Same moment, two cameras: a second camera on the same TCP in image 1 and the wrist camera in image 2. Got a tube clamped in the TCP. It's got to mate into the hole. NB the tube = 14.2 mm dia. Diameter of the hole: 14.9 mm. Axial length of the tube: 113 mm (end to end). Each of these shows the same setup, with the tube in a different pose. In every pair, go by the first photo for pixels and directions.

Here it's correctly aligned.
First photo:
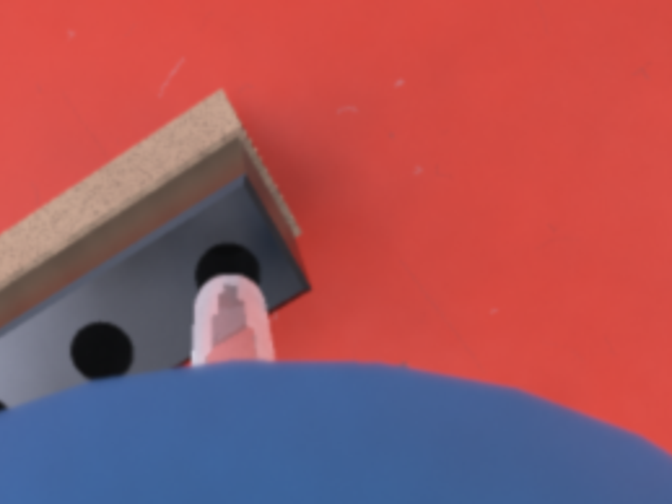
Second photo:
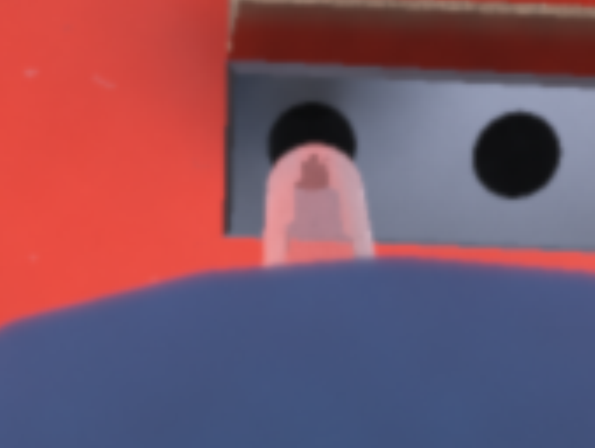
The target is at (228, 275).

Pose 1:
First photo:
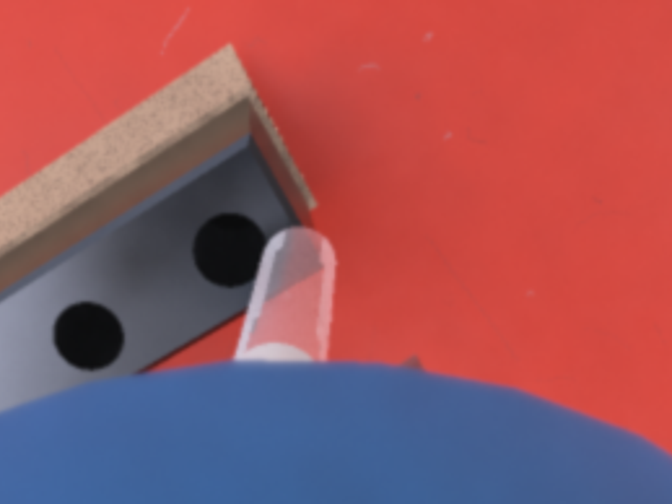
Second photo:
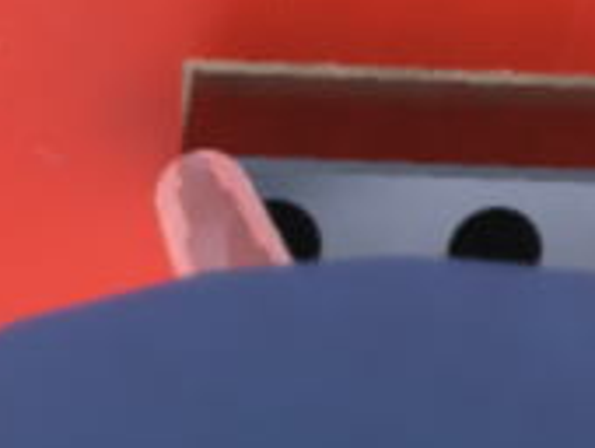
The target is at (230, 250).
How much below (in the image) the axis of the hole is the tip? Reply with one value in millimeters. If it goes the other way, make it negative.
1.3
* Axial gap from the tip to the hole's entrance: 3.0 mm

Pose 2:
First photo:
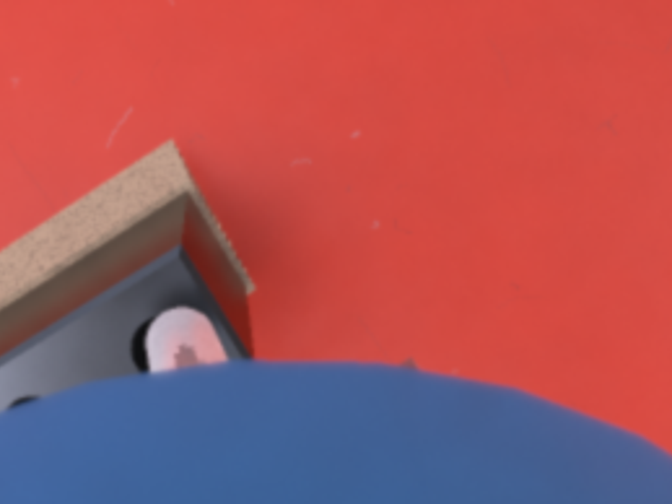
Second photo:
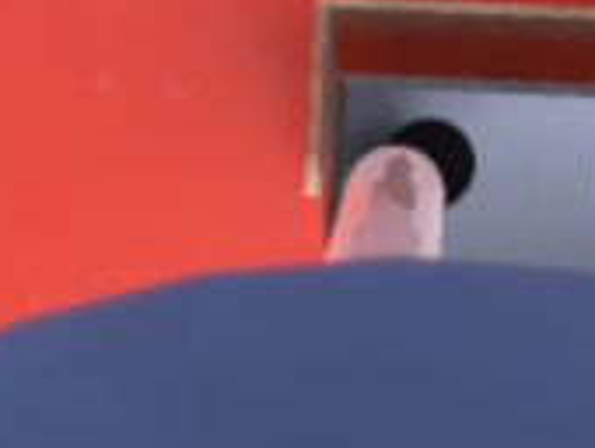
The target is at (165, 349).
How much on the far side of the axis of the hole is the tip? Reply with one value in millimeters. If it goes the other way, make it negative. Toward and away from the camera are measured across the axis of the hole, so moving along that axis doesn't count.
-4.9
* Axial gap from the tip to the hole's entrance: 8.6 mm

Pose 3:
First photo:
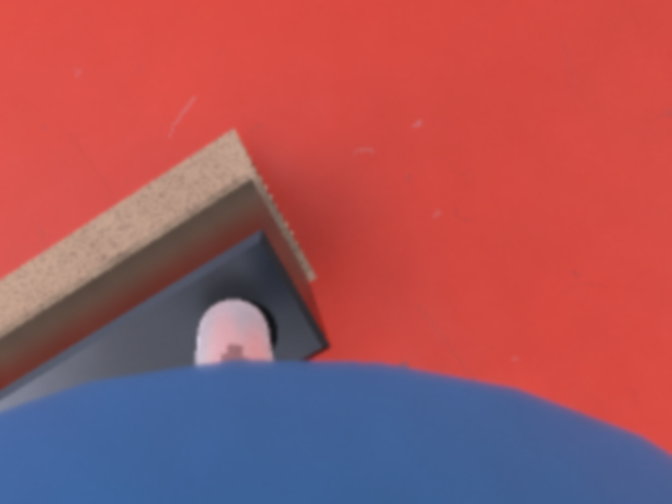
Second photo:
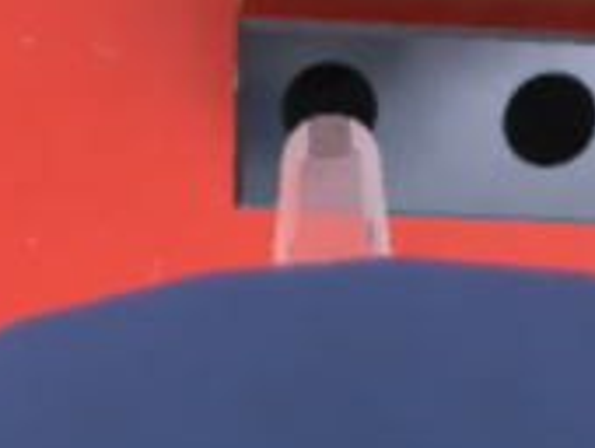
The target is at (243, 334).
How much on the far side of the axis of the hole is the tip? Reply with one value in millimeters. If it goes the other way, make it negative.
-4.0
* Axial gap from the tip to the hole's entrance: 12.1 mm
